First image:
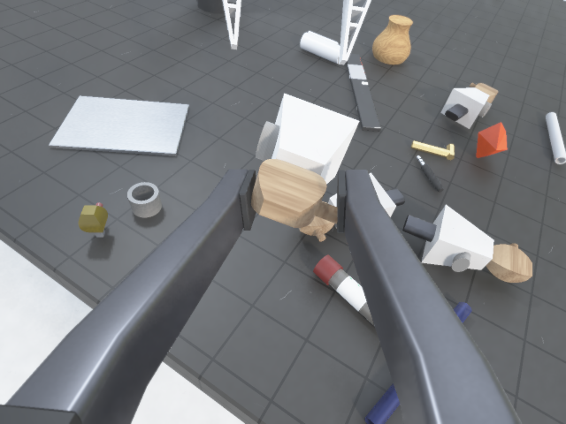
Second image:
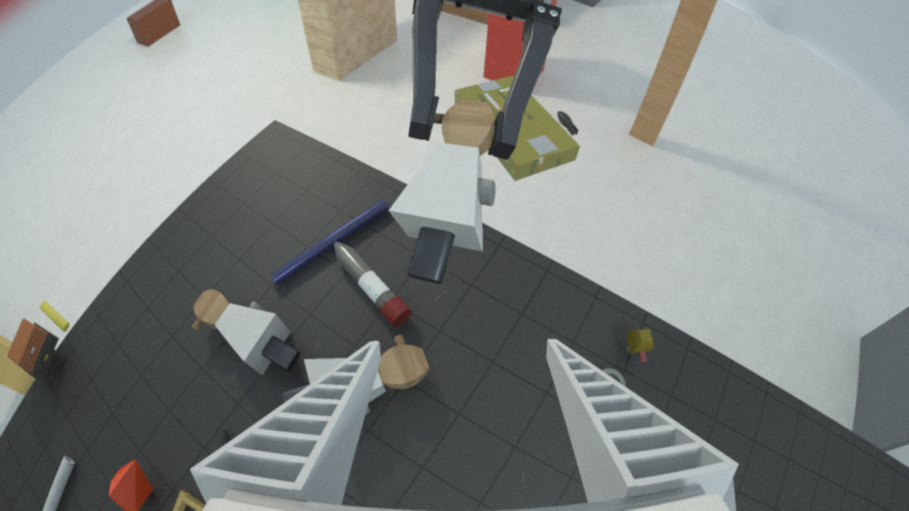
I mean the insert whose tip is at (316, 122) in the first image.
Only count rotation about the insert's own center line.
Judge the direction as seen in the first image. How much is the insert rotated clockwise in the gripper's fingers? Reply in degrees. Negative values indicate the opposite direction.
20
